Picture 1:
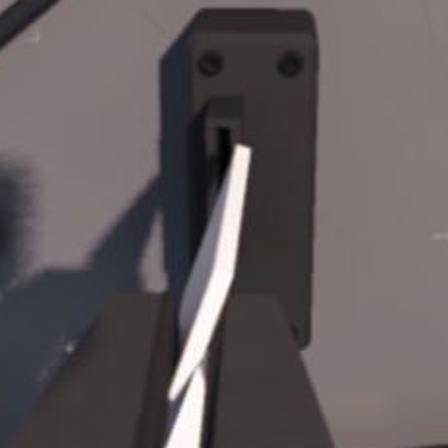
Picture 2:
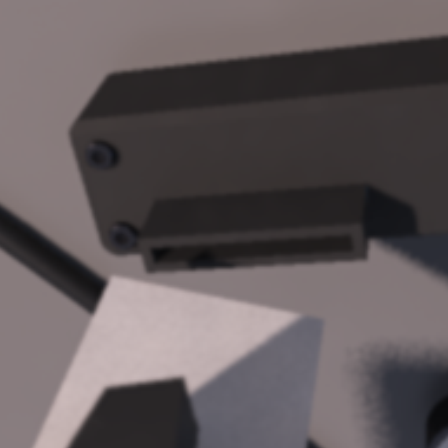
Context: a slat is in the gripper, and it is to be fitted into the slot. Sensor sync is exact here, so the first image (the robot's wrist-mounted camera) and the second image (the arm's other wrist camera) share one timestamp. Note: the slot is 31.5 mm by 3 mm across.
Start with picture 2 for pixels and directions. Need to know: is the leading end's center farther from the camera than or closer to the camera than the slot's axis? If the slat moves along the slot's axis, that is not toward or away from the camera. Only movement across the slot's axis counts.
farther
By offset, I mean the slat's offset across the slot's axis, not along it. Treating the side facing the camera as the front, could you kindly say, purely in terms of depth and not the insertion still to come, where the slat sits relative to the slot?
Behind it
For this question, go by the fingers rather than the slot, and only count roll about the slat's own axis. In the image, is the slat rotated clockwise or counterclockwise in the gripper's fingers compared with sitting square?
clockwise
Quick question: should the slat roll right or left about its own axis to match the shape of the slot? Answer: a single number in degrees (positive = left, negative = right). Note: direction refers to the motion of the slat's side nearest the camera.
18
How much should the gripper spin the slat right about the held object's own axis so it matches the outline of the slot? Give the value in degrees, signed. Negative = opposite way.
-18
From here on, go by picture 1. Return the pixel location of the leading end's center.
(216, 222)
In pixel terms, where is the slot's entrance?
(223, 203)
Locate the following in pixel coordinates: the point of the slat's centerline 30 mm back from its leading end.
(195, 329)
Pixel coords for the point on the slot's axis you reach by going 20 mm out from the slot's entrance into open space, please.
(216, 260)
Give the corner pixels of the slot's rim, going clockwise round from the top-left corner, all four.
(215, 126), (231, 127), (232, 274), (216, 274)
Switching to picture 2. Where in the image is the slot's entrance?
(249, 249)
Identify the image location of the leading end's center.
(216, 302)
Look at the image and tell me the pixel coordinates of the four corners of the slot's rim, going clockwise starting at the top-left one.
(149, 247), (351, 234), (354, 251), (154, 263)
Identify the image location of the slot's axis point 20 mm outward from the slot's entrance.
(225, 333)
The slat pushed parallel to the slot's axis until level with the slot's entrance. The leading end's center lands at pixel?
(232, 253)
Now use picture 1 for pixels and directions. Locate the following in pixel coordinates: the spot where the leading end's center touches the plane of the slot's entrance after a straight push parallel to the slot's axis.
(221, 189)
